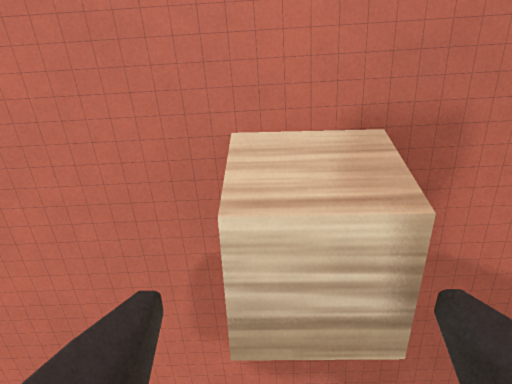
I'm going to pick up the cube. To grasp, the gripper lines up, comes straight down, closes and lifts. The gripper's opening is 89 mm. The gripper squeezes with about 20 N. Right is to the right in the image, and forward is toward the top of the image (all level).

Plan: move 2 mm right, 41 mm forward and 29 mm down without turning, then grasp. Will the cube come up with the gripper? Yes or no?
Yes

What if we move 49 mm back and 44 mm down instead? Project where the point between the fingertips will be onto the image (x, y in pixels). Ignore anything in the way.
[286, 311]

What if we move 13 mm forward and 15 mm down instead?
[296, 242]

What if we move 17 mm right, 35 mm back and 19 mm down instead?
[333, 330]

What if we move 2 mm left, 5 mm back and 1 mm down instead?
[291, 309]

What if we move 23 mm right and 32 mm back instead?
[357, 367]

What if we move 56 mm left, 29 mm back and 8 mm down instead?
[143, 340]

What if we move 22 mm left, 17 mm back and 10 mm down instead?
[233, 314]

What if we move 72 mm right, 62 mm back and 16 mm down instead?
[457, 382]
